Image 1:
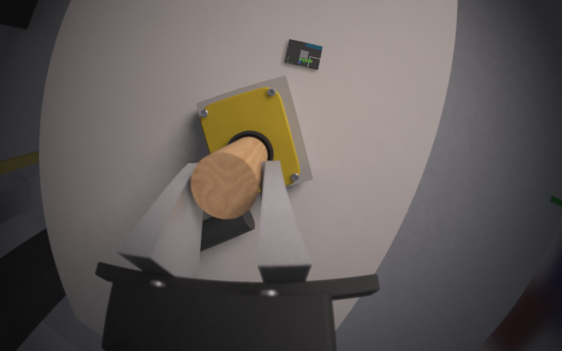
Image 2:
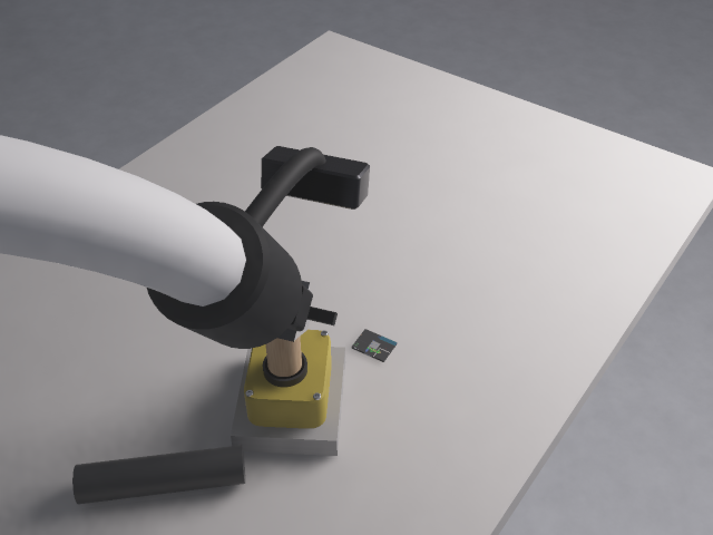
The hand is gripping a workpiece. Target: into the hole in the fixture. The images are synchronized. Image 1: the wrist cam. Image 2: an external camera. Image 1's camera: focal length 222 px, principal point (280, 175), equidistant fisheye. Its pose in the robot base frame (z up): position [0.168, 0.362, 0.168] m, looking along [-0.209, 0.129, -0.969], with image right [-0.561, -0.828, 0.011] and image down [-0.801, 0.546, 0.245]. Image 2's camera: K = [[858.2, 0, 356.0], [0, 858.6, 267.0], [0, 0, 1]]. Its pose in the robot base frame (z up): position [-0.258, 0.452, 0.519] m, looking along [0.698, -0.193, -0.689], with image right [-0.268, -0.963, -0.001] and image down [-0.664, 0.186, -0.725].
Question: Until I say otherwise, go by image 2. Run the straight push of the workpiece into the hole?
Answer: Yes. It's lined up and straight, so guide it straight in.
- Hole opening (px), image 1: (248, 155)
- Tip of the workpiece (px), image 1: (248, 155)
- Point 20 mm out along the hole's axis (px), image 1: (244, 161)
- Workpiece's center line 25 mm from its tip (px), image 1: (242, 162)
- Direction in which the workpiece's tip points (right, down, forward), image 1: [-0.01, -0.24, 0.97]
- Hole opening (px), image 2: (284, 363)
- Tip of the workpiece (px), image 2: (284, 363)
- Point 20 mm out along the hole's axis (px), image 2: (283, 346)
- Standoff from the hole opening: 0.2 mm
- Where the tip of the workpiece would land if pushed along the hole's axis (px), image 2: (284, 363)
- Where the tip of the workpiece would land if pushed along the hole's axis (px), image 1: (248, 155)
